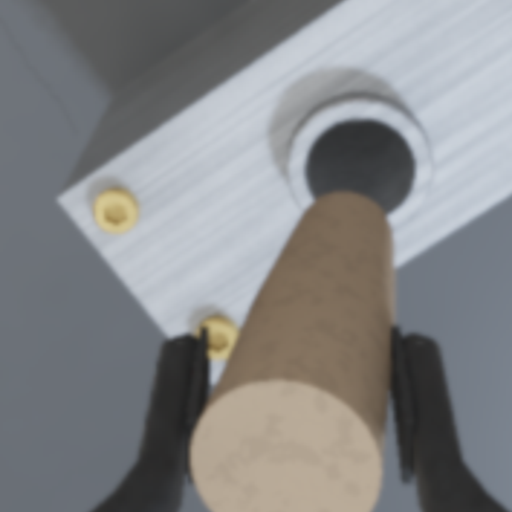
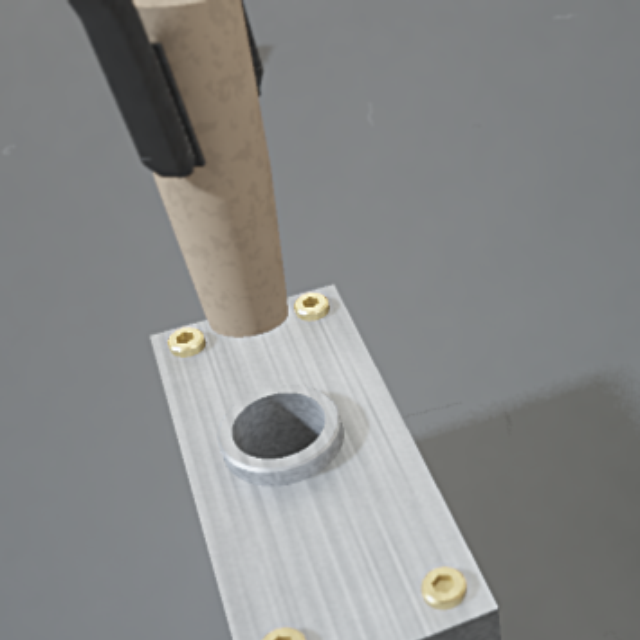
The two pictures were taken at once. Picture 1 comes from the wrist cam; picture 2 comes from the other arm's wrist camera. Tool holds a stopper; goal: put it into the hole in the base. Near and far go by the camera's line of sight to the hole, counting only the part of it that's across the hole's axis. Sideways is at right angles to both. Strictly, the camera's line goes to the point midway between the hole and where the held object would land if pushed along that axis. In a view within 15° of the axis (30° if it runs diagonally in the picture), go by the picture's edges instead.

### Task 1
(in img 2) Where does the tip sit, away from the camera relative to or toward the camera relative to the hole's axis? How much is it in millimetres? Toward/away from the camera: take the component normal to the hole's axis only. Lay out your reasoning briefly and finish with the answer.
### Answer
Img 2: tip at (249, 316), hole at (278, 424)
Img 1: tip at (344, 237), hole at (360, 170)
Let g be the gap along the axis, d the offset away from img 2's camera, and s the offset to the right in img 2
s ≈ 0.7 mm
In img 2 it looks 15.5 mm out along the axis: 0.72 g + 0.69 d = 15.5
In img 1 it looks -2.6 mm across the axis (right is positive): -0.9 d - 0.43 s = -2.6
Solving: g = 19.1 mm, d = 2.6 mm
Final answer: away, 2.6 mm
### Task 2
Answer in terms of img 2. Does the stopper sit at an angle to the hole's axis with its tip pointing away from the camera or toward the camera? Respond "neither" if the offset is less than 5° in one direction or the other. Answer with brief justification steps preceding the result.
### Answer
Tip at (249, 316)
30 mm back along its center line: (196, 99)
If it were straight, that would be at (185, 114)
The difference has a component of 15.7 px away from the camera
At about 4.05 px/mm, that's 15.7 / 4.05 = 3.9 mm
Its back end leans asin(3.9 / 30) = 7° that way, so its tip points toward the camera
Final answer: toward
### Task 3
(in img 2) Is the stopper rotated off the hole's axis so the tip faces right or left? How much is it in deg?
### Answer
left, 3°
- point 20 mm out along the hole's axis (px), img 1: (368, 234)
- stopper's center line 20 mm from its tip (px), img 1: (321, 326)
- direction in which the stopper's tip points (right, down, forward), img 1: [0.14, -0.27, 0.95]
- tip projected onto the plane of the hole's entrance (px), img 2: (279, 412)
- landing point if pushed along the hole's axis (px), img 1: (339, 177)
